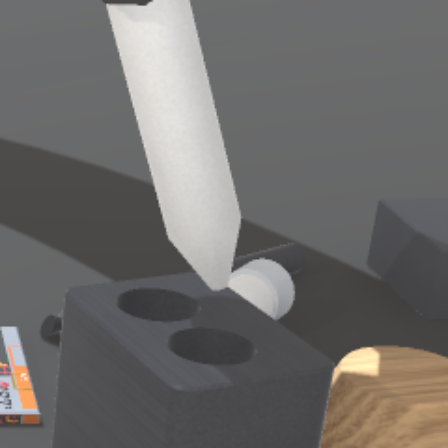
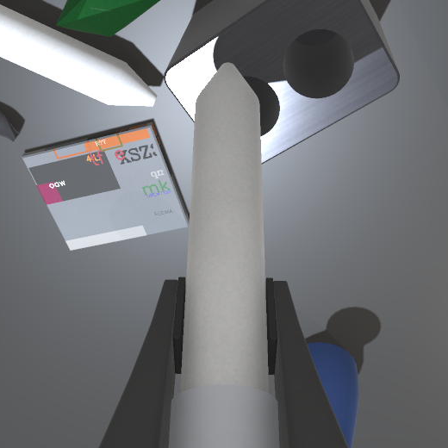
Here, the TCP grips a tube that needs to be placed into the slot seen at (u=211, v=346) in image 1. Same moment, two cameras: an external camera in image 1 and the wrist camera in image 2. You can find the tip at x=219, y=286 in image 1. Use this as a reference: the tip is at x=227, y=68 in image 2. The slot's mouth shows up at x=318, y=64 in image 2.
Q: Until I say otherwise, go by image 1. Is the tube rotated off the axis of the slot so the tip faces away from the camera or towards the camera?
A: Away
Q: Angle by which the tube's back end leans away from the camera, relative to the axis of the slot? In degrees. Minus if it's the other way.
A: -4
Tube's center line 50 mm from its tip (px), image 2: x=226, y=217
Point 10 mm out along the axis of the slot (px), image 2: x=319, y=78
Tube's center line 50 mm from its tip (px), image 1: x=165, y=72
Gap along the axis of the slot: 0.41 cm
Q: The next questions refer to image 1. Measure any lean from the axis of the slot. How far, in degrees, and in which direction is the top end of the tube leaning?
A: 20° to the left
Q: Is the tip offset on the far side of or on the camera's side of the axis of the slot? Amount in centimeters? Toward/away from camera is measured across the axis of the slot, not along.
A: Far side, 2.40 cm
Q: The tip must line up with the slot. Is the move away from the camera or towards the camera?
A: Towards
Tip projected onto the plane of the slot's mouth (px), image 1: x=217, y=303
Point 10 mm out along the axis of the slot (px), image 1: x=217, y=302
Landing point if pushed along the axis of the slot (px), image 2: x=229, y=63
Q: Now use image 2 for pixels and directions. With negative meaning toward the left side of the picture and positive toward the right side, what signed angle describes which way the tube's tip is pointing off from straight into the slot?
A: -5°
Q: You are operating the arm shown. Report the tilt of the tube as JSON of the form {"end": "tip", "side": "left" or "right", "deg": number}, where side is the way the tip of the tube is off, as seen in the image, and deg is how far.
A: {"end": "tip", "side": "left", "deg": 5}
